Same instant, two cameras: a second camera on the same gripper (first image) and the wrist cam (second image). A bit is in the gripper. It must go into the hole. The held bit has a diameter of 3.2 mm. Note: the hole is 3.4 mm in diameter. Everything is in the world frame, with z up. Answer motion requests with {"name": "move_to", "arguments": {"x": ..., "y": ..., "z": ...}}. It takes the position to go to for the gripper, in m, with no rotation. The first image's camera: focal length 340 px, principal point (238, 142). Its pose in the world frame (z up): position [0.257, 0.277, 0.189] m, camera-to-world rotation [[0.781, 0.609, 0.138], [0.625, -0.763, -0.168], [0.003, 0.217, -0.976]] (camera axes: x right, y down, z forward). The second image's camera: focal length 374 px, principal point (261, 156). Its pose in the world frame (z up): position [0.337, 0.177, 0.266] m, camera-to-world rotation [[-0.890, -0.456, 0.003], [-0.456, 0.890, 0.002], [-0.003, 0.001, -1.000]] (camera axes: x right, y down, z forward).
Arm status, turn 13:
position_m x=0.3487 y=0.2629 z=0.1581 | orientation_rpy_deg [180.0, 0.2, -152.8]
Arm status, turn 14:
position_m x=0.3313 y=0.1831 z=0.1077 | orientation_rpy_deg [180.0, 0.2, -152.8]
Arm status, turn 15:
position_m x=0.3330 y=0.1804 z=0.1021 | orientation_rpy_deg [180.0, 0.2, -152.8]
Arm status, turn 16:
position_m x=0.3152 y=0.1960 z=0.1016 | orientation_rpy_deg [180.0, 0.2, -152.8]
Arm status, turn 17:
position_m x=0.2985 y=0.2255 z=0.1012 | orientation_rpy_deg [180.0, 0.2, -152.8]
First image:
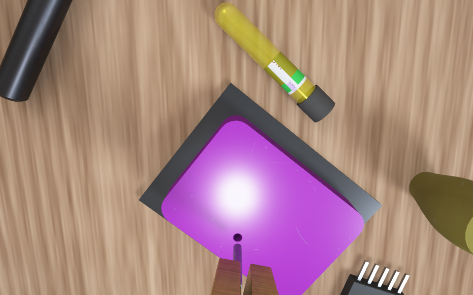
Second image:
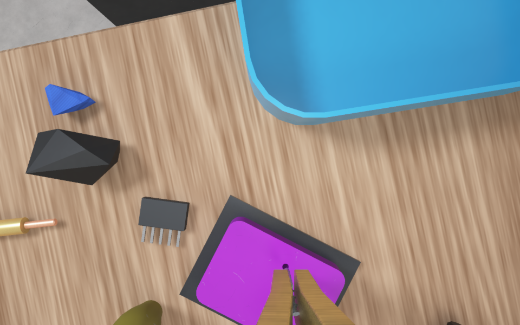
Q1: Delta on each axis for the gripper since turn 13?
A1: x=-0.0502 y=-0.0374 z=-0.0569
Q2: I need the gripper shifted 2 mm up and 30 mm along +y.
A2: {"name": "move_to", "arguments": {"x": 0.2985, "y": 0.2555, "z": 0.1032}}
